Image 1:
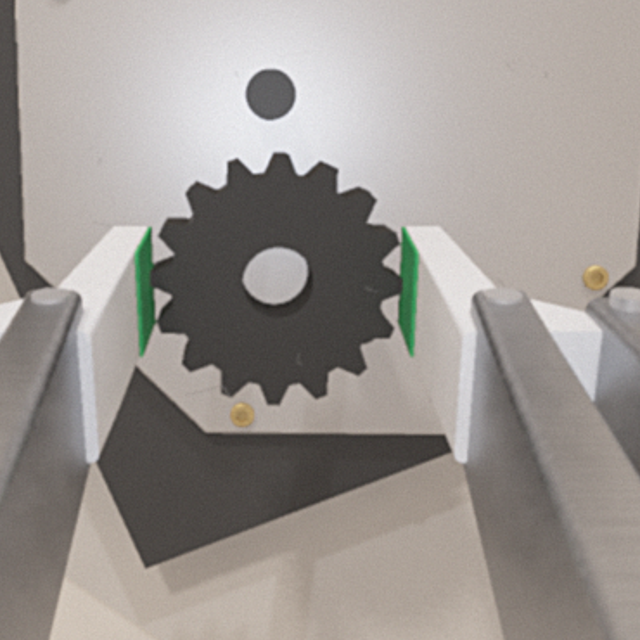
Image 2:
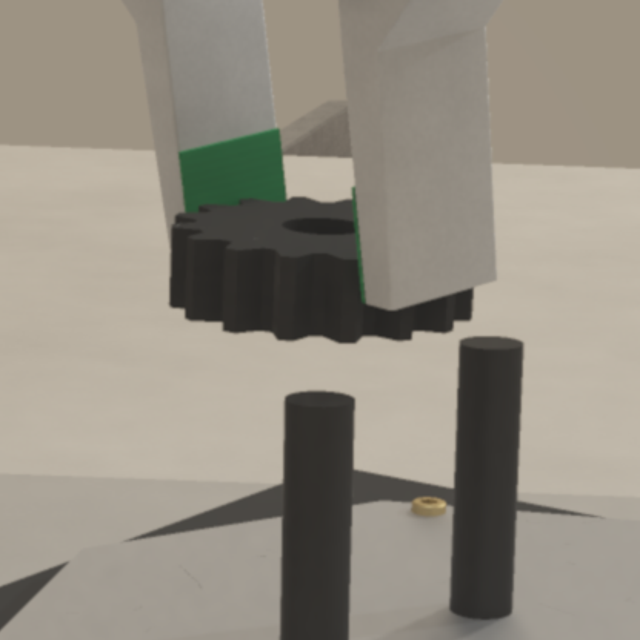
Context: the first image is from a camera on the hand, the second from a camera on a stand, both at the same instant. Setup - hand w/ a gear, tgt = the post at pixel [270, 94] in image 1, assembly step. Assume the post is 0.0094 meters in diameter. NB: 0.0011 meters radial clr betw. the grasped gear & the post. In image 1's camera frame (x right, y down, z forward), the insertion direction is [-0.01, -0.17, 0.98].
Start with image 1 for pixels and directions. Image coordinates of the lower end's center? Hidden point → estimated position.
[274, 271]
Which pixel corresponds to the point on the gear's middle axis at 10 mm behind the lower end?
[277, 281]
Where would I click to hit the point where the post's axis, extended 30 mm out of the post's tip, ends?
[271, 88]
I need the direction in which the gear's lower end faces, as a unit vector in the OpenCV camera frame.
[-0.06, -0.18, 0.98]
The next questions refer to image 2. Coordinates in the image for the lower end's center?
[319, 306]
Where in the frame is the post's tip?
[491, 342]
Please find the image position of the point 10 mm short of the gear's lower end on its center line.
[323, 235]
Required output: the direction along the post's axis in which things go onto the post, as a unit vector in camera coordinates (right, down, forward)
[0.00, 0.97, 0.24]
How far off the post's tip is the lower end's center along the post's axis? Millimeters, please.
8.6 mm
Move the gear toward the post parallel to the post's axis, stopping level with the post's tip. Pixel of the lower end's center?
[318, 366]
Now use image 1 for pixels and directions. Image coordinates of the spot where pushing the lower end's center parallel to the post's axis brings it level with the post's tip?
[274, 263]
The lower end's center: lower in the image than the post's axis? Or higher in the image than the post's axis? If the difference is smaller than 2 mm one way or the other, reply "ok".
lower
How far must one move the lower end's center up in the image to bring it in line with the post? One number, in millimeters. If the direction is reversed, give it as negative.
30.9
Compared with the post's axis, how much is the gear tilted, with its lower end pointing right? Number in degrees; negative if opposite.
-3
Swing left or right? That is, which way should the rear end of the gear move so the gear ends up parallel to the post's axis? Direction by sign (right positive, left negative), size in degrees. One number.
-3
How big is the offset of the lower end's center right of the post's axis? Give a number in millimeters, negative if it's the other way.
0.6
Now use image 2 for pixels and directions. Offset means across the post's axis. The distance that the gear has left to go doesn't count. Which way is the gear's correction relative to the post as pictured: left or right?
Right
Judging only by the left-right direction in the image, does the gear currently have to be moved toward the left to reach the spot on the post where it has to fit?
No
